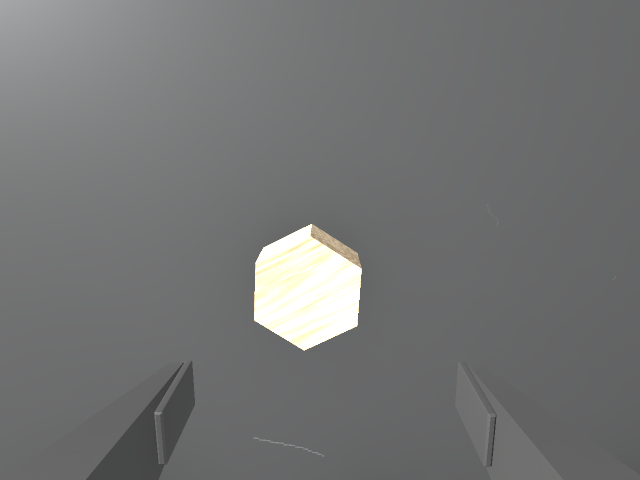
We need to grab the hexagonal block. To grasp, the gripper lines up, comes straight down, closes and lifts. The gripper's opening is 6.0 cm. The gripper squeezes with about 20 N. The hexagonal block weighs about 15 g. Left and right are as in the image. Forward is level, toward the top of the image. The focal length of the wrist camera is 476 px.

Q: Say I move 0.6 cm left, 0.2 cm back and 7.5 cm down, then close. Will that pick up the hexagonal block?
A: Yes

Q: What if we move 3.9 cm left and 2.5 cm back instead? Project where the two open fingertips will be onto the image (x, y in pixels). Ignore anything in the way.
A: (41, 474) and (289, 475)

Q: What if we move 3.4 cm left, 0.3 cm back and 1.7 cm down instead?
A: (83, 357) and (308, 358)
